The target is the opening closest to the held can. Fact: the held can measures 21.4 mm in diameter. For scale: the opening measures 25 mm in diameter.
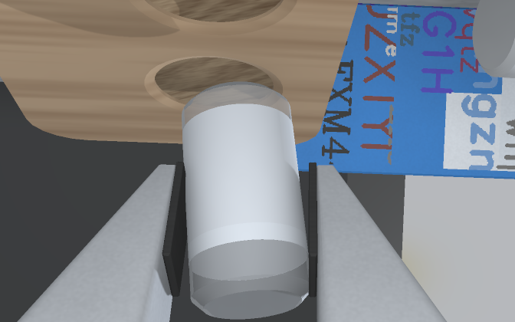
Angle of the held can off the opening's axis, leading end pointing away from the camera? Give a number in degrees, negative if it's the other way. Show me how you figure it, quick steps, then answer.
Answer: Leading end at (235, 105)
30 mm back along its center line: (247, 248)
If it were straight, that would be at (230, 253)
The difference has a component of 4.5 px towards the camera
At about 1.3 px/mm, that's 4.5 / 1.3 = 3.5 mm
Its rear end leans asin(3.5 / 30) = 7° that way, so its leading end points away from the camera
Final answer: +7
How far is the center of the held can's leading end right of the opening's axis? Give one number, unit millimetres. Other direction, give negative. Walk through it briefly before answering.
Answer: Leading end at (235, 105), opening at (214, 88)
Gap along the axis ≈ 7.5 mm
Pushed straight in, it lands at (237, 71)
Its miss has a component of 22.0 px right
Scale that way ≈ 4.88 px/mm
Offset = 22.0 / 4.88 = 4.5 mm
Final answer: +4.5
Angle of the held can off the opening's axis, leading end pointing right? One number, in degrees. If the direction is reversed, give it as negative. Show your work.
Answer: Leading end at (235, 105)
30 mm back along its center line: (247, 248)
If it were straight, that would be at (230, 253)
The difference has a component of 16.9 px right
At about 5.49 px/mm, that's 16.9 / 5.49 = 3.1 mm
Its rear end leans asin(3.1 / 30) = 6° that way, so its leading end points left
Final answer: -6
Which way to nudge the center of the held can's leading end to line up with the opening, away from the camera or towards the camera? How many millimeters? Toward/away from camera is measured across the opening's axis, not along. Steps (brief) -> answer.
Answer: Leading end at (235, 105), opening at (214, 88)
Gap along the axis ≈ 7.5 mm
Pushed straight in, it lands at (237, 71)
Its miss has a component of 18.7 px towards the camera
Scale that way ≈ 2.15 px/mm
Offset = 18.7 / 2.15 = 8.7 mm
Final answer: away, 8.7 mm
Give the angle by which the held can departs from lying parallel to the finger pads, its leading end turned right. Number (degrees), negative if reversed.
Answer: -7
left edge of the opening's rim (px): (154, 85)
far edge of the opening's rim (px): (213, 112)
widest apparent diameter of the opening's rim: 119 px
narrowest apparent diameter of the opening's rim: 51 px
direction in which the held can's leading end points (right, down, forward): [-0.11, -0.89, 0.43]
